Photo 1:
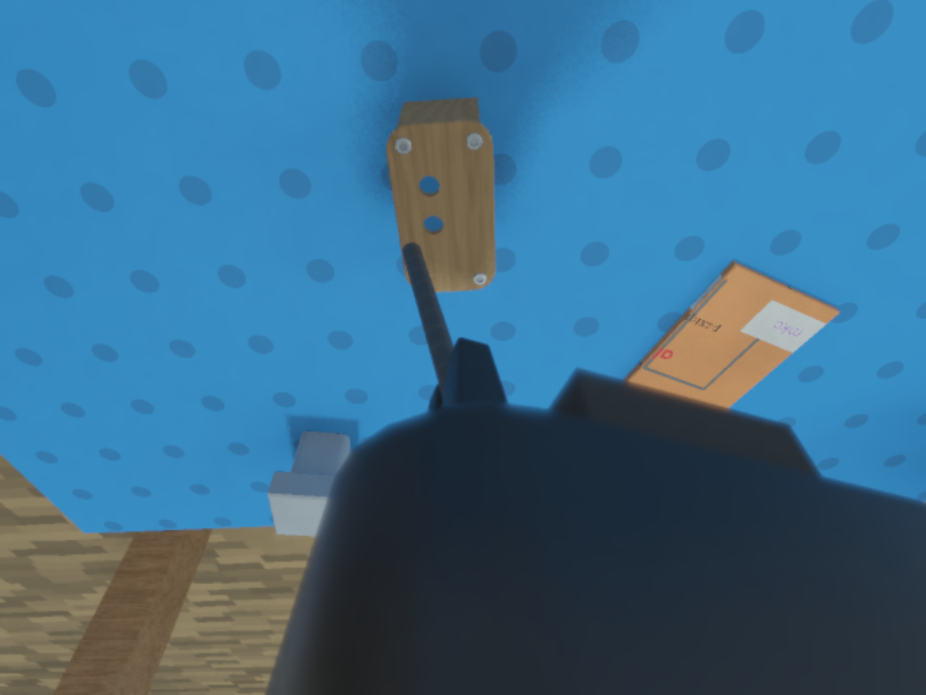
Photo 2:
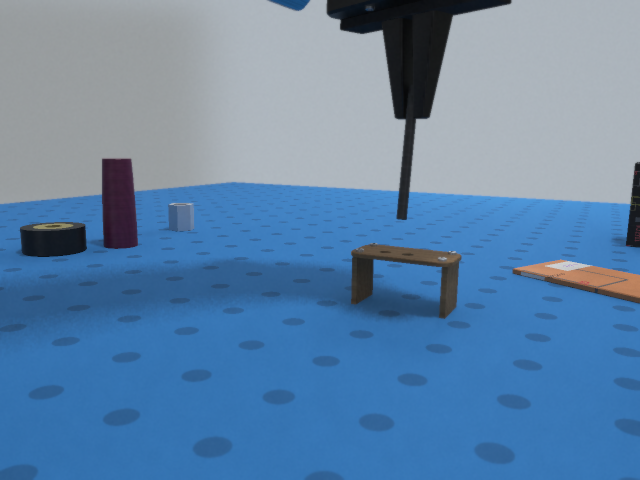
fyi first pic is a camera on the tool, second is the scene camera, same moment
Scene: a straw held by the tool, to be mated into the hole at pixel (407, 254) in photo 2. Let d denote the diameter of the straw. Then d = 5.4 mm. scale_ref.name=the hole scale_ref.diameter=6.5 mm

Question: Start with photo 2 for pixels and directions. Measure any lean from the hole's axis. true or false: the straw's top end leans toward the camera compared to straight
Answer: false
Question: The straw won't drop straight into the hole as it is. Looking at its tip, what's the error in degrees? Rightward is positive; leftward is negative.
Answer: -3.0°
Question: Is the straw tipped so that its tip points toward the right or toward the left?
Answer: Its tip points toward the left.
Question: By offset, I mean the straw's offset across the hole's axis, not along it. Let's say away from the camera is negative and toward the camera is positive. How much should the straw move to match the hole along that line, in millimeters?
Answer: -4.3 mm
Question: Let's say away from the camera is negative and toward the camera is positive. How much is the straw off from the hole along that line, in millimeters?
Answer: +4.3 mm
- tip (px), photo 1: (411, 251)
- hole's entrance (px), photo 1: (433, 225)
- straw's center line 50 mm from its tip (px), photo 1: (445, 361)
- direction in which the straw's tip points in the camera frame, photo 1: [-0.21, -0.61, 0.76]
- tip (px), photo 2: (401, 219)
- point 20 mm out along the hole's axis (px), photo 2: (409, 217)
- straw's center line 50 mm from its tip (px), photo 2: (410, 125)
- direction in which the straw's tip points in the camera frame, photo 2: [-0.10, 0.99, -0.03]
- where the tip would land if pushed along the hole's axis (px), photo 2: (400, 255)
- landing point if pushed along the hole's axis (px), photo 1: (415, 219)
